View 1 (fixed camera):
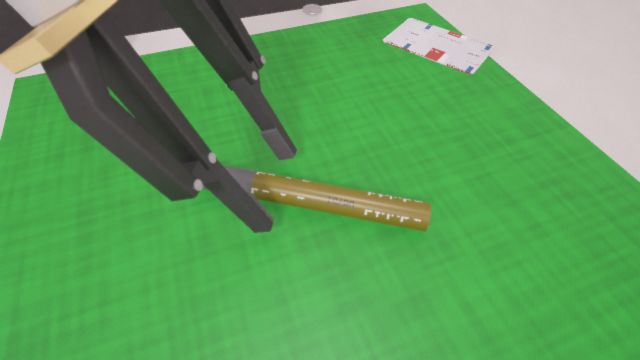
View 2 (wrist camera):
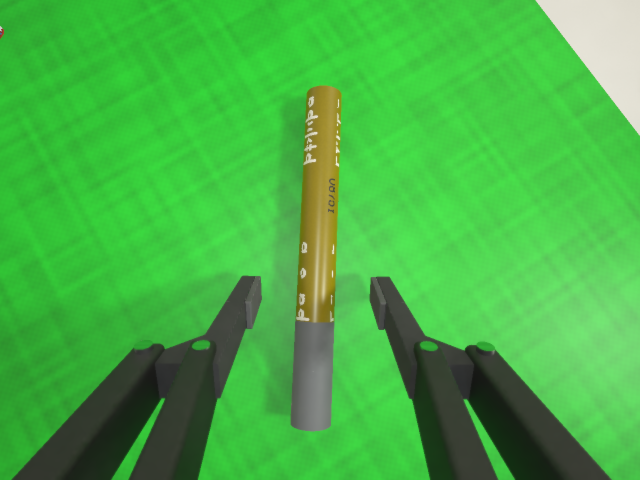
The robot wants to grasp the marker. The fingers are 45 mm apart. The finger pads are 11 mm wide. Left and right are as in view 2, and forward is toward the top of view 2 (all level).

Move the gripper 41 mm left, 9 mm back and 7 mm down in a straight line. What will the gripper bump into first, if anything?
The marker
